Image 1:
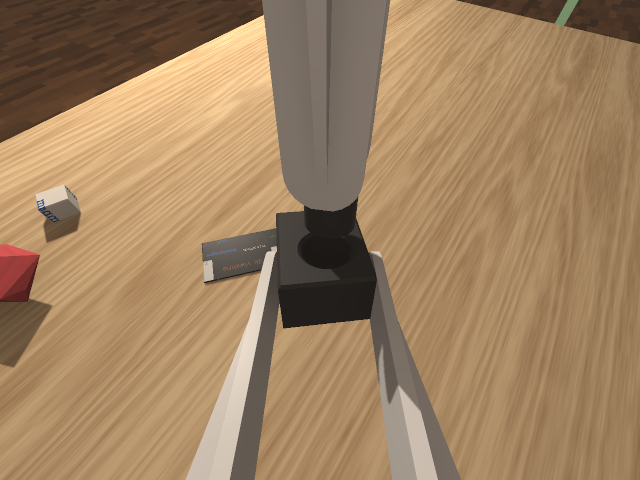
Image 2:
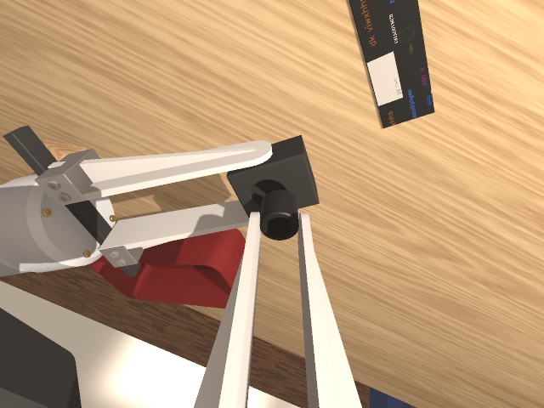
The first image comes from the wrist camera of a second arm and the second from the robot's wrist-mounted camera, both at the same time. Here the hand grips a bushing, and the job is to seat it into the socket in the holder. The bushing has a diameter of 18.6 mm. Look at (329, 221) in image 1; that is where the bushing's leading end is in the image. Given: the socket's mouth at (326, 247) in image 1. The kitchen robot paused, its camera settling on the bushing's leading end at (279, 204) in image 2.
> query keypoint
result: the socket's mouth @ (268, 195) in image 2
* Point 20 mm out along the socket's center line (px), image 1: (327, 202)
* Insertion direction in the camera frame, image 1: [-0.01, 0.75, 0.66]
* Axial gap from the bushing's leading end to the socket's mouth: 7.3 mm
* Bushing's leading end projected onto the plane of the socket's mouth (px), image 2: (279, 195)
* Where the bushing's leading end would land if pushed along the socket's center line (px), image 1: (329, 237)
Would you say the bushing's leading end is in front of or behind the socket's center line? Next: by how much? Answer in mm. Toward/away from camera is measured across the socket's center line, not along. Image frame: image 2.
0.4 mm in front
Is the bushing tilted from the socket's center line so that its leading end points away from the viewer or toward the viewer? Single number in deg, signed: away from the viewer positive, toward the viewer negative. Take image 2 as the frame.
-0.8
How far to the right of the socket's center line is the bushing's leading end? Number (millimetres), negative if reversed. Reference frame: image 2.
+6.2
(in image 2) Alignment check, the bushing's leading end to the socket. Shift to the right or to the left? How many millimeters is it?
6.2 mm left
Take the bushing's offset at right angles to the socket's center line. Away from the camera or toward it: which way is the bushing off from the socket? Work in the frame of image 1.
away
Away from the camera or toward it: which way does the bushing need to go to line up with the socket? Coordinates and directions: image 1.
toward
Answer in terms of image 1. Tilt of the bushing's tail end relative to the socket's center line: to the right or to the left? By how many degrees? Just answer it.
0.8° right
